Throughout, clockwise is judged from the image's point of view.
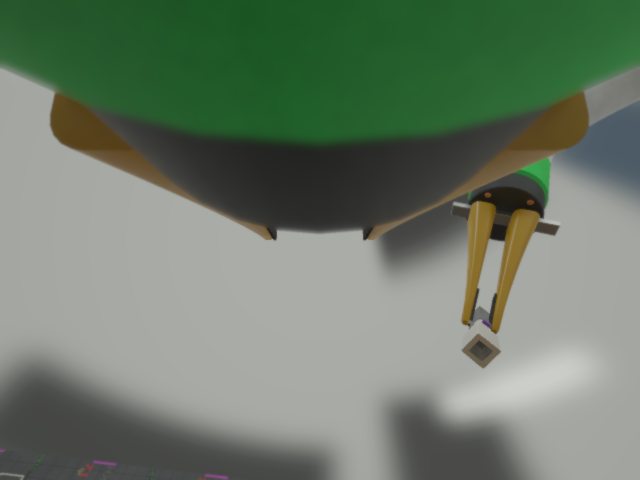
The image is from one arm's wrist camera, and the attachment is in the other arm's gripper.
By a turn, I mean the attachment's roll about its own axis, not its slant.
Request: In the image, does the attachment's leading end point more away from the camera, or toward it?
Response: toward
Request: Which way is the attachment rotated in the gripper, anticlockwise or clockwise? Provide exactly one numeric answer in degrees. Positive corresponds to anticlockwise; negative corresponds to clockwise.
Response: -23
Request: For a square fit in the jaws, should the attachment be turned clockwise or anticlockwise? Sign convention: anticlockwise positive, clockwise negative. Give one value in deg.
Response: 23
